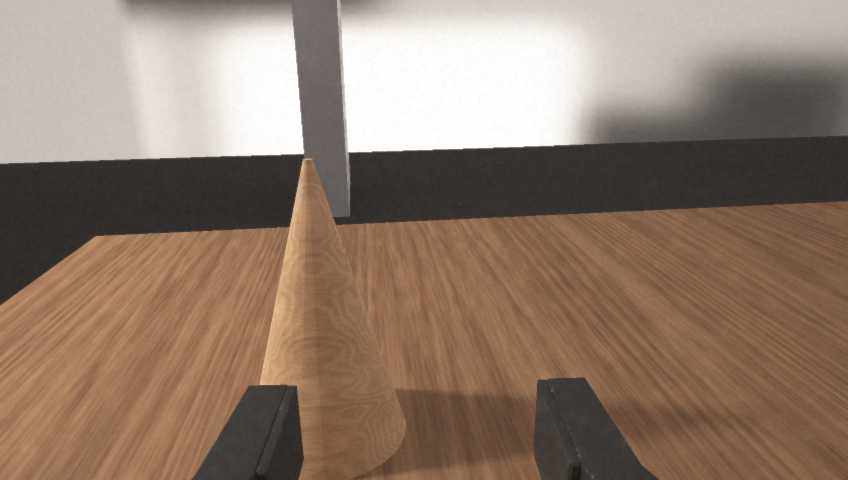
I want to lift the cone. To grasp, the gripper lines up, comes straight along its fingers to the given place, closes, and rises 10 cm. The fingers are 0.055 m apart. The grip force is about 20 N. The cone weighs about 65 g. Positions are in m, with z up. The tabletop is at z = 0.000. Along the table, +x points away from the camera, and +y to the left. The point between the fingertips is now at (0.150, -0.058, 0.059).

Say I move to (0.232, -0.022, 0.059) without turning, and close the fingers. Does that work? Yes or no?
Yes

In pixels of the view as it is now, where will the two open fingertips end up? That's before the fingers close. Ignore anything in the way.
(248, 285) and (396, 282)

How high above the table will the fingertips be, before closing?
0.059 m

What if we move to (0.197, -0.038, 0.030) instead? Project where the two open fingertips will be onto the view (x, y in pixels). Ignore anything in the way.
(276, 407) and (442, 403)

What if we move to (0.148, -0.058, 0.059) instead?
(299, 427) and (536, 421)

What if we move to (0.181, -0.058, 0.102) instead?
(311, 208) and (520, 204)

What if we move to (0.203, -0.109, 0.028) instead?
(490, 398) and (650, 394)

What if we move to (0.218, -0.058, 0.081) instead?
(337, 240) and (500, 237)

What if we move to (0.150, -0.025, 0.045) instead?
(169, 472) and (396, 467)
